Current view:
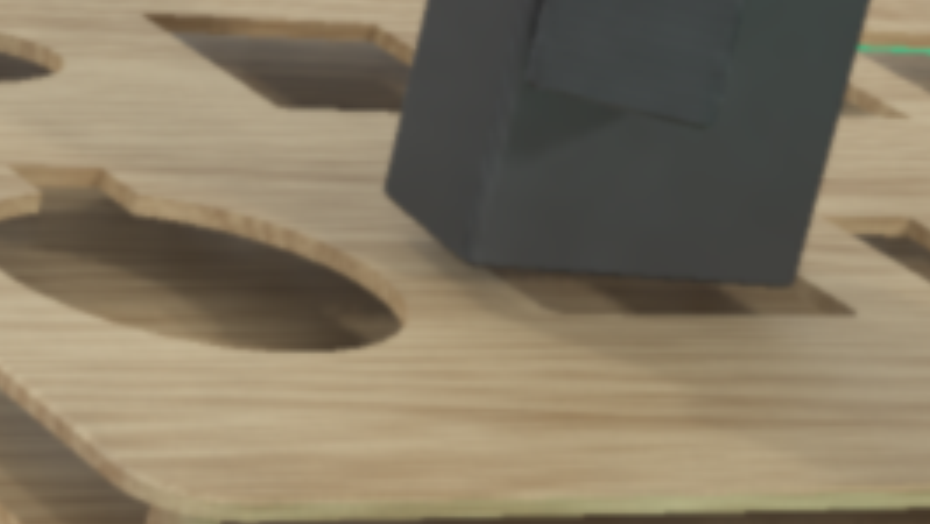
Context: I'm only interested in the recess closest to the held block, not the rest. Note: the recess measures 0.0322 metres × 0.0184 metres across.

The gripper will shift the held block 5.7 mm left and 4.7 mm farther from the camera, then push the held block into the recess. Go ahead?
No. That move goes the wrong way. Turn the held block 7° counterclockwise, as seen from its back end. Move the held block 5.7 mm right and 4.7 mm farther from the camera. Then guide it straight in.

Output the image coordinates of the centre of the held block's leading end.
(587, 242)

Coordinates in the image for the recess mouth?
(650, 275)

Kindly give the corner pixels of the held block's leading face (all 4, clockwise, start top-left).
(383, 194), (700, 219), (791, 289), (467, 266)

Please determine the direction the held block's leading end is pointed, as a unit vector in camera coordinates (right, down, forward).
[-0.20, 0.89, 0.41]

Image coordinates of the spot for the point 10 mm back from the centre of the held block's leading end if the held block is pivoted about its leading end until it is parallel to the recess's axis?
(615, 126)

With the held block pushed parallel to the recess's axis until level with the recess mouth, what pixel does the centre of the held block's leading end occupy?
(579, 274)
